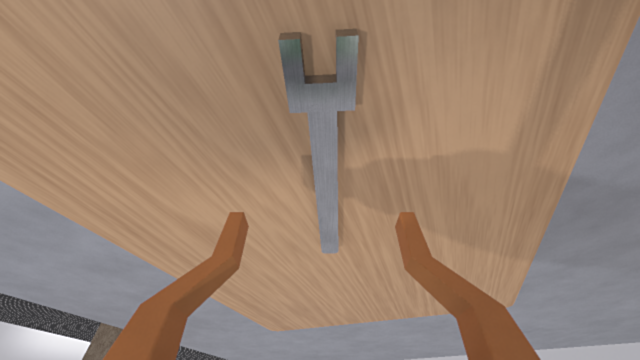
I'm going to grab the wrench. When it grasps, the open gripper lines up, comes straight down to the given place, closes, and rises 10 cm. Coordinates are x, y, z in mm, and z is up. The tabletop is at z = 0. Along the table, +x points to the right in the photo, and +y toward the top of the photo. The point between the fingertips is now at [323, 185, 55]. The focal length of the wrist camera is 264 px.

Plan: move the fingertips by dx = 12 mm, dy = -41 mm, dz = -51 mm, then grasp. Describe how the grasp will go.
It's held firmly, and lifts cleanly.

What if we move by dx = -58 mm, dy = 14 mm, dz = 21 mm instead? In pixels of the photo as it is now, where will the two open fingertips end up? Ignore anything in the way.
[69, 243] and [257, 243]

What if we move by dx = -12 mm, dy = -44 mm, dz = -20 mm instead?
[247, 233] and [356, 234]

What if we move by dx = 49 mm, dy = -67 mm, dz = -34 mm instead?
[340, 234] and [435, 235]

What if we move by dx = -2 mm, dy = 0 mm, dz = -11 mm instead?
[248, 200] and [389, 200]

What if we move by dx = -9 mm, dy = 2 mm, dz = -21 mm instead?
[236, 183] and [372, 184]

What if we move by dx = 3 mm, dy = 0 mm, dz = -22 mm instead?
[260, 183] and [394, 183]

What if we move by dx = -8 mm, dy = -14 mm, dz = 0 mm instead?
[236, 235] and [375, 236]
